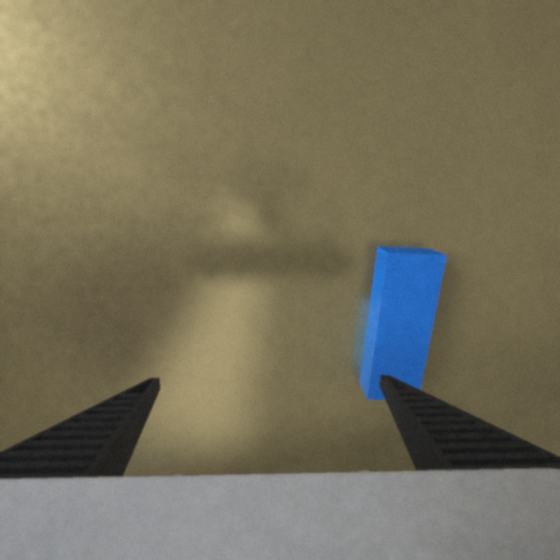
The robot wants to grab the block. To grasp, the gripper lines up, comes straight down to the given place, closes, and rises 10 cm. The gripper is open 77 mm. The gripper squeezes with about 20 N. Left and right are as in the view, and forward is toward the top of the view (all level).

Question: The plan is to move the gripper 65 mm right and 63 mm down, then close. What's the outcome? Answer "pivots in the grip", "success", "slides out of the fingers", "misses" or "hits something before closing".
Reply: success

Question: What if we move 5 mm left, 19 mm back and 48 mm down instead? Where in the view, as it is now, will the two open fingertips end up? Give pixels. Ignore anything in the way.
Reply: (184, 359) and (337, 357)

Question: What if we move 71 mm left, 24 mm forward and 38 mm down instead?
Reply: (15, 285) and (195, 284)
